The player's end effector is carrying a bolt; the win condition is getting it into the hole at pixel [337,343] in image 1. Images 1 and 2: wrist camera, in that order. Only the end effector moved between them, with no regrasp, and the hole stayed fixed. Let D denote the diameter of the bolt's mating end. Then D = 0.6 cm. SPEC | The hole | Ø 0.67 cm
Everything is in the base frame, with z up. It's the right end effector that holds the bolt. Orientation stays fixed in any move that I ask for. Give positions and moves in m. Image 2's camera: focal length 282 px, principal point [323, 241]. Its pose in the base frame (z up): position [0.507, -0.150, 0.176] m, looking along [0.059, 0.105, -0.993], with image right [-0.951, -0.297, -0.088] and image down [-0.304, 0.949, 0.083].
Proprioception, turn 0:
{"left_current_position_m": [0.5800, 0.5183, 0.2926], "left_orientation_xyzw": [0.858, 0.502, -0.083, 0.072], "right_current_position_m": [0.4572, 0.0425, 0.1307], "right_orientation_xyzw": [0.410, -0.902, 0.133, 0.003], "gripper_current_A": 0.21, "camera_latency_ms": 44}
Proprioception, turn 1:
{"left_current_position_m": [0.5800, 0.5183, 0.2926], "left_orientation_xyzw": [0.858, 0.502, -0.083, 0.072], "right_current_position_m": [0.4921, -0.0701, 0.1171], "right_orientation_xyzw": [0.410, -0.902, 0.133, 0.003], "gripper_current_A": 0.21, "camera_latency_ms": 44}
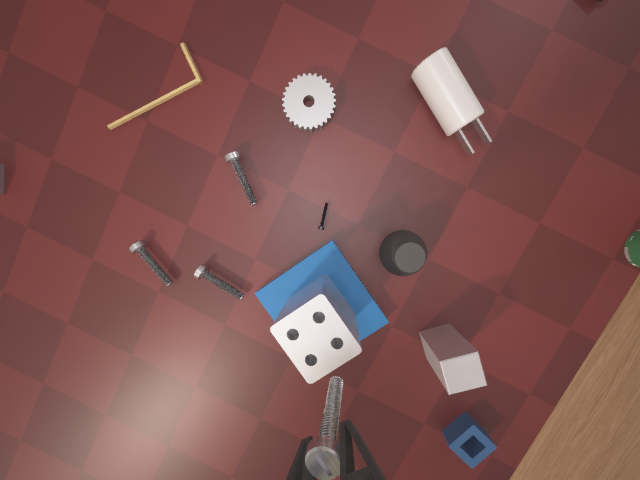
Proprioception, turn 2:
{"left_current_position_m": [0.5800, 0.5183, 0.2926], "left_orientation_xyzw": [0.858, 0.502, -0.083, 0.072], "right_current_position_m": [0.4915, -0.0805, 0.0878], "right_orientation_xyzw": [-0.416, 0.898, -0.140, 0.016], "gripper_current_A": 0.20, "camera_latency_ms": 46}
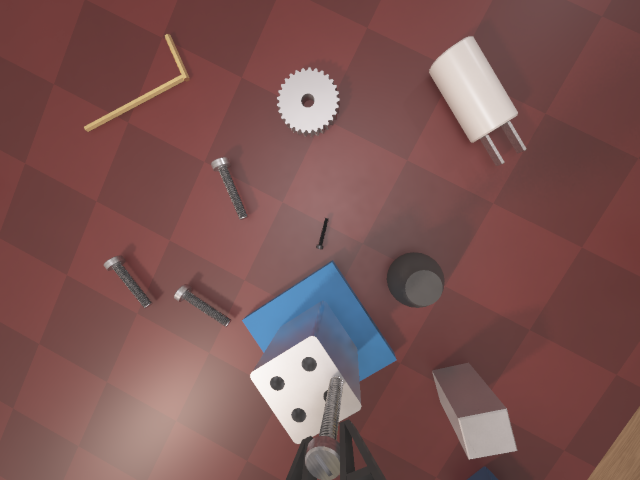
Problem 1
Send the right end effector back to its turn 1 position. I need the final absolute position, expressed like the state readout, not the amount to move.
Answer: [0.4921, -0.0701, 0.1171]
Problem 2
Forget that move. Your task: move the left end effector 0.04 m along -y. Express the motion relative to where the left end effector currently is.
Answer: [0.0000, -0.0400, 0.0000]
